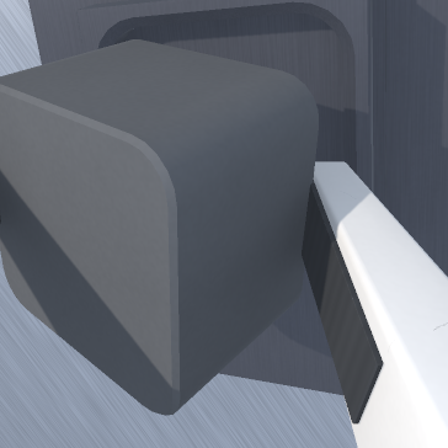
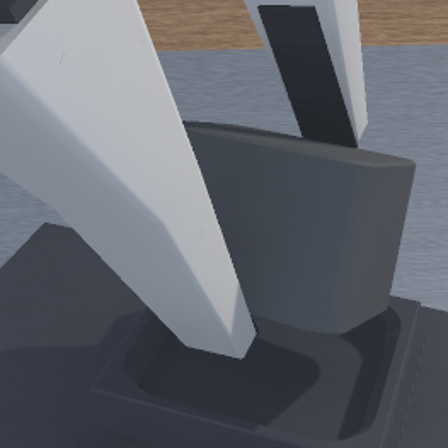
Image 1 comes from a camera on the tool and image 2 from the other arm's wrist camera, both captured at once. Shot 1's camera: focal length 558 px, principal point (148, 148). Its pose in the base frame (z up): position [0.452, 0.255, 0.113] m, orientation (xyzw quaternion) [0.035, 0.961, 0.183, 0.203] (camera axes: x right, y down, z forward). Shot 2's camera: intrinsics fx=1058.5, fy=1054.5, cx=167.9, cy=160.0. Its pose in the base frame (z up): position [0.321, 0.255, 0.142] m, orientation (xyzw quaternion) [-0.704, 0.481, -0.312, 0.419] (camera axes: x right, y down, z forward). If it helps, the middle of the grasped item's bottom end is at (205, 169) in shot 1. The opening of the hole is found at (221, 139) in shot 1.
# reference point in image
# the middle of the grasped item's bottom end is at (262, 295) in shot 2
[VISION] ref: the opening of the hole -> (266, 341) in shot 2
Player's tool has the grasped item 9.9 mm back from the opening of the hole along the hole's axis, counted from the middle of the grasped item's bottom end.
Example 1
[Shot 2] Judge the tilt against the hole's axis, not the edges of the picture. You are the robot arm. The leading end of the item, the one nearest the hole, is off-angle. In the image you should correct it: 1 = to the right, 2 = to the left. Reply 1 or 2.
1
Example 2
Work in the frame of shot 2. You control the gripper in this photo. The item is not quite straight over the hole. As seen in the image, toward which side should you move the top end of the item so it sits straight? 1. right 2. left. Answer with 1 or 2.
2
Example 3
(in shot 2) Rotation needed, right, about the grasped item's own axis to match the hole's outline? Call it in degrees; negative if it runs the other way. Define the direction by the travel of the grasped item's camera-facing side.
8
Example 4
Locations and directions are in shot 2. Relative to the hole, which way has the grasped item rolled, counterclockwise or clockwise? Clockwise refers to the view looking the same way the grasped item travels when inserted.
Clockwise
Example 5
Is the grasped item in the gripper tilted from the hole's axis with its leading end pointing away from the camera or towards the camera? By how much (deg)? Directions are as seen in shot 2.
22° towards
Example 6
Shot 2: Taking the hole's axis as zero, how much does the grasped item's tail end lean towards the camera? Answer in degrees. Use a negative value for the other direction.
-22
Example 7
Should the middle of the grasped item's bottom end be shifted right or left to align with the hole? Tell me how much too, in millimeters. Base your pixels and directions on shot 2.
1.5 mm right
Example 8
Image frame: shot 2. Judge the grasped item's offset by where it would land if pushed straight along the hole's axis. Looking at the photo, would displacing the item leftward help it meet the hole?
No
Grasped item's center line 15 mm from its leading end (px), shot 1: (140, 204)
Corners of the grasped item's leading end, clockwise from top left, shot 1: (121, 37), (321, 82), (297, 312), (131, 224)
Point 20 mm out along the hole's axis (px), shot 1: (185, 186)
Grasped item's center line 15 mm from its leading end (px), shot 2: (277, 216)
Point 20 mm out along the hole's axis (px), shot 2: (275, 250)
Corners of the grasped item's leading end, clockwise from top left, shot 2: (123, 281), (209, 261), (389, 308), (331, 340)
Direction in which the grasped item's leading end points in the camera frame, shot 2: [-0.18, 0.98, 0.09]
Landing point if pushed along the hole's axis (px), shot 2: (258, 339)
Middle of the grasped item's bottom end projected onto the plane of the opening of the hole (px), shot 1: (221, 147)
